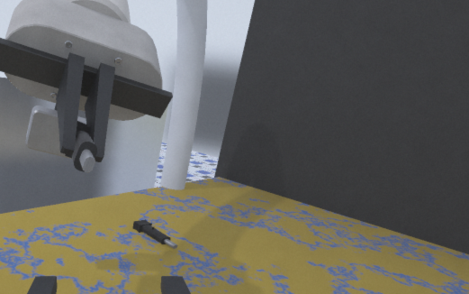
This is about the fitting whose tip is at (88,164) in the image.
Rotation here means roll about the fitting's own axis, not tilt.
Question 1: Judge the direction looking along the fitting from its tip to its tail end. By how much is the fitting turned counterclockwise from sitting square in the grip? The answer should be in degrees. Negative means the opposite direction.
-6

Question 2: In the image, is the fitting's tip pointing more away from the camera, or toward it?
toward

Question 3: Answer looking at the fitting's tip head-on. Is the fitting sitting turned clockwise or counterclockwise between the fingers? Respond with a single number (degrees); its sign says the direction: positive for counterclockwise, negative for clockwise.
-6
